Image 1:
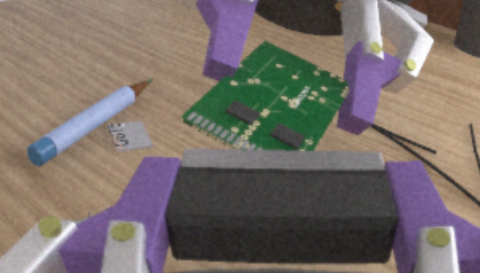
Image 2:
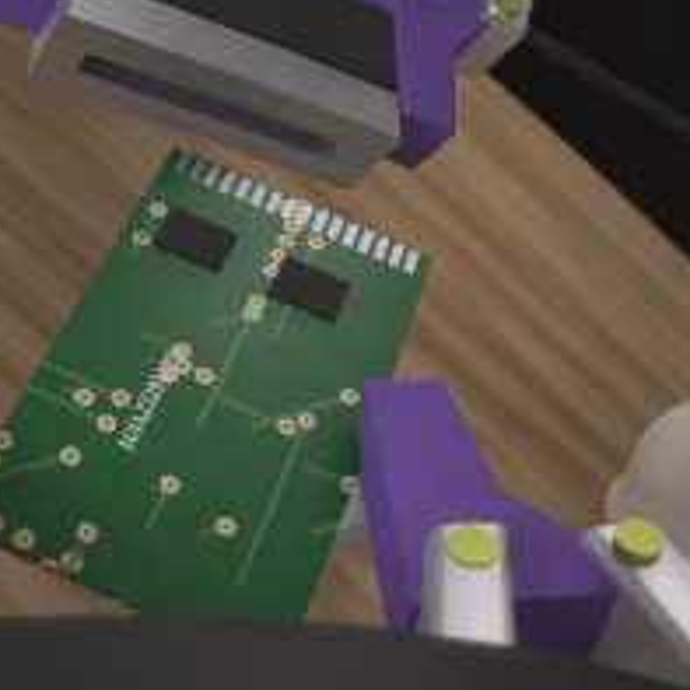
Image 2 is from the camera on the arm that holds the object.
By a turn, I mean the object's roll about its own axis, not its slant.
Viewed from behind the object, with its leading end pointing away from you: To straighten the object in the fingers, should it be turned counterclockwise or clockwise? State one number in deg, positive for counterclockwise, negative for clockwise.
9

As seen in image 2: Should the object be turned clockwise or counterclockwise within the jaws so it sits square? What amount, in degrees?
9° counterclockwise

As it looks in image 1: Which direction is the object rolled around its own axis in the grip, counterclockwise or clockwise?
Counterclockwise
